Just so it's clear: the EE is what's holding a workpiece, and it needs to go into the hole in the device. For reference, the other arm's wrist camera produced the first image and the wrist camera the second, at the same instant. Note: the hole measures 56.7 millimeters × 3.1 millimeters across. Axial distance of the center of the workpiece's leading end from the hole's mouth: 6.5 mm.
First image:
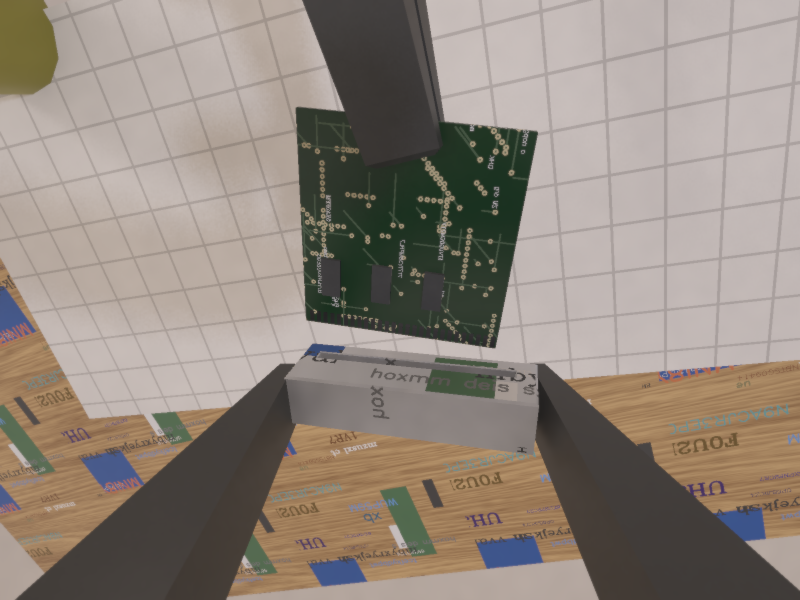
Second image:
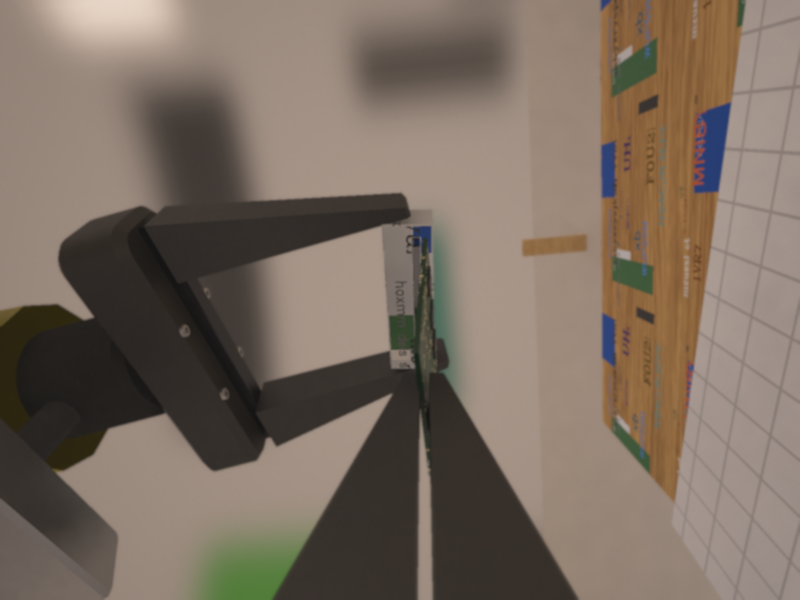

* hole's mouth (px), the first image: (413, 363)
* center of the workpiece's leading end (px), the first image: (399, 333)
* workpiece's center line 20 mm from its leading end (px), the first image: (403, 270)
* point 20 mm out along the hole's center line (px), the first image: (411, 299)
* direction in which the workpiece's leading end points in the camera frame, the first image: [-0.07, 0.86, 0.50]
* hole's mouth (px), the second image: (417, 303)
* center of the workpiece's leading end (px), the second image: (430, 300)
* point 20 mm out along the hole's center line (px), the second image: (417, 331)
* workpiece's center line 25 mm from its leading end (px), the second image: (428, 344)
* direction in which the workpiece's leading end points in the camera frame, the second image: [0.06, -0.61, 0.79]
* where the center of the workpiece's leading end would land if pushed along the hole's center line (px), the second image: (430, 291)
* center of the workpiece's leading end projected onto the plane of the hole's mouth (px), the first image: (400, 352)
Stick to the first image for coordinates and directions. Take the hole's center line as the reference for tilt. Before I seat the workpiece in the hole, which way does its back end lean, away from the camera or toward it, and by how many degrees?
Toward the camera, by 4.3 degrees.
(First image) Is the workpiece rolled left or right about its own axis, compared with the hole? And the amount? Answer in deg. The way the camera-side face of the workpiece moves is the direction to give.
3.5° right
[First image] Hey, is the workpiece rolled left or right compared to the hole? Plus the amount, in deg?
3.5° right
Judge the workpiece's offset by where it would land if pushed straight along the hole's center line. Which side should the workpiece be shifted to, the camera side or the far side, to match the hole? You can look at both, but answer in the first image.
The camera side, 6.2 mm.
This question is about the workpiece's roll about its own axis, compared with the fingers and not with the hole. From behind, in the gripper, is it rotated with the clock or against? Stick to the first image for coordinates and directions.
against
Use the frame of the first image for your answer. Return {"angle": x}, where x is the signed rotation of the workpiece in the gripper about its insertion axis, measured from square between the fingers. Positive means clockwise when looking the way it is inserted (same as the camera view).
{"angle": -4.2}
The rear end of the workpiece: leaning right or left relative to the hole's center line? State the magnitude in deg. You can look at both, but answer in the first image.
5.5° right
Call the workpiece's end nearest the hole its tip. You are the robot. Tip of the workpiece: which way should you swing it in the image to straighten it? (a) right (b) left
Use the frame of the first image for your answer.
a
